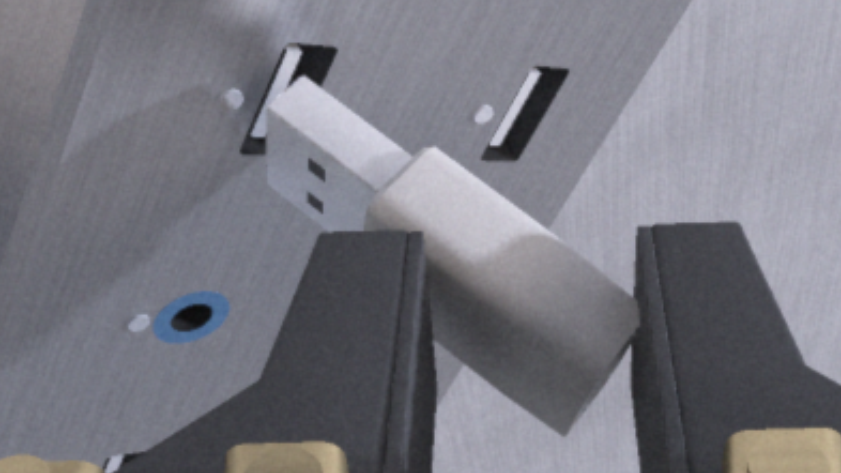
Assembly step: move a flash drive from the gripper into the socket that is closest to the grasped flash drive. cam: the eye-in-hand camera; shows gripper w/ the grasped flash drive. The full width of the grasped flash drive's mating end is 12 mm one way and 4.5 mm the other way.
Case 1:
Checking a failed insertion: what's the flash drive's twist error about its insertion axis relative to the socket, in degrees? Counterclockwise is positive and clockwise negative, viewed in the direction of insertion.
27.5°
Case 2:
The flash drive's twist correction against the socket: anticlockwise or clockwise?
The twist correction is clockwise.
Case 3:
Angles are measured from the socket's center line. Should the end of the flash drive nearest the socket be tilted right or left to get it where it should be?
right
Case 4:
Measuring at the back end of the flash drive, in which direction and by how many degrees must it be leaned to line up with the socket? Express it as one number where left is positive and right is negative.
+23.3°
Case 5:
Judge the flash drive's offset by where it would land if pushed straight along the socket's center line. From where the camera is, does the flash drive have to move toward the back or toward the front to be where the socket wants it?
back
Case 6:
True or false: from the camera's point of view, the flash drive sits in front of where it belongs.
True
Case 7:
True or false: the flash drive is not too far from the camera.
True
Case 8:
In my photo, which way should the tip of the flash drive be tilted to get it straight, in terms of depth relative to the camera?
Away from the camera
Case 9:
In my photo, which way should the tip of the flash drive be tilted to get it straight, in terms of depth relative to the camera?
Away from the camera
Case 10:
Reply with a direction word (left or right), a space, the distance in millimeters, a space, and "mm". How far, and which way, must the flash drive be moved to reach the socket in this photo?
right 1.5 mm
